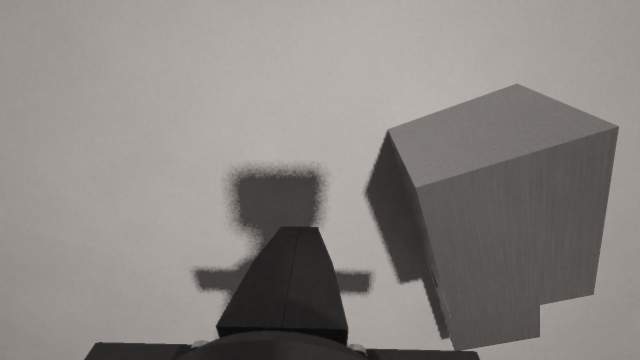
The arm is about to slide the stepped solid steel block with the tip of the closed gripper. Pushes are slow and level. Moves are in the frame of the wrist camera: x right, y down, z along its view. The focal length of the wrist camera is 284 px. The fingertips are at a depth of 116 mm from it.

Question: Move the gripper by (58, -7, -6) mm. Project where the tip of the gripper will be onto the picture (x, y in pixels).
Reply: (449, 223)

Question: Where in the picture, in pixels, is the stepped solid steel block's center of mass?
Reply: (483, 237)

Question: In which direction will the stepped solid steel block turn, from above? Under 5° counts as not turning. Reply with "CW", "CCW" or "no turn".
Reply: CW

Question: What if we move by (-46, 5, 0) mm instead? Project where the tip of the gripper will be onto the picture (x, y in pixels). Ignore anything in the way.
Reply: (187, 249)

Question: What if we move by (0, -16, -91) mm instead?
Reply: (228, 266)

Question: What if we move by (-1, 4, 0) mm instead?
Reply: (297, 248)

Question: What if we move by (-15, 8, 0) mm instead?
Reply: (264, 258)
